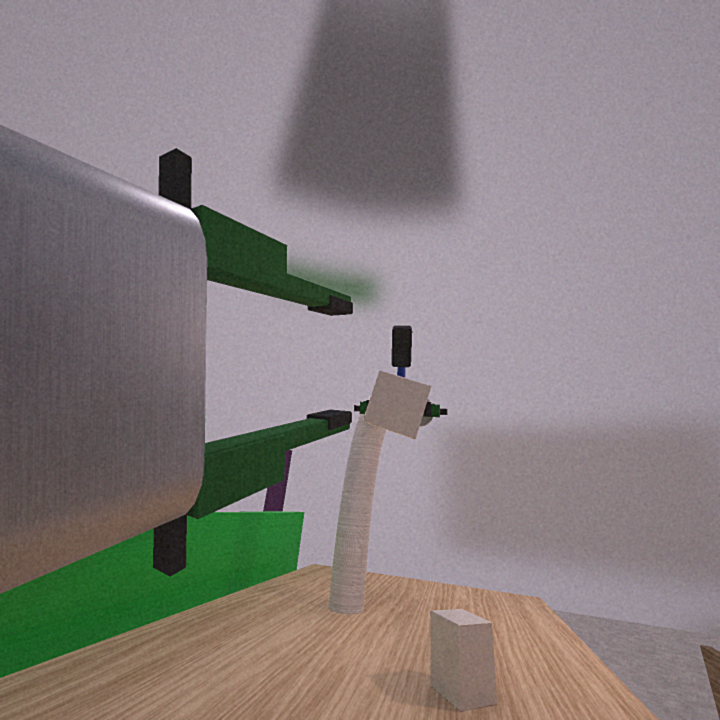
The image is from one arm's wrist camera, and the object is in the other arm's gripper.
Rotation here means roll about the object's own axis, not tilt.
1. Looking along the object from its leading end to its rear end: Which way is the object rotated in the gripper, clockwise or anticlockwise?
Clockwise
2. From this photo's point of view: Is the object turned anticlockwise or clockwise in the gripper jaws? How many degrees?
16.0° clockwise
